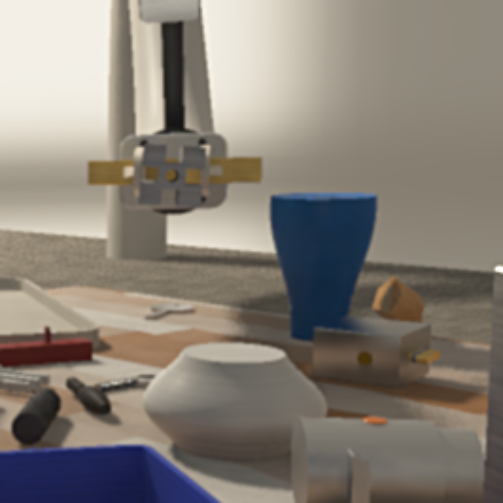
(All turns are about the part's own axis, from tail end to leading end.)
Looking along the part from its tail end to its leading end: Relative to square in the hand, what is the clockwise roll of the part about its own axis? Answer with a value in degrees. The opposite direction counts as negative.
-5
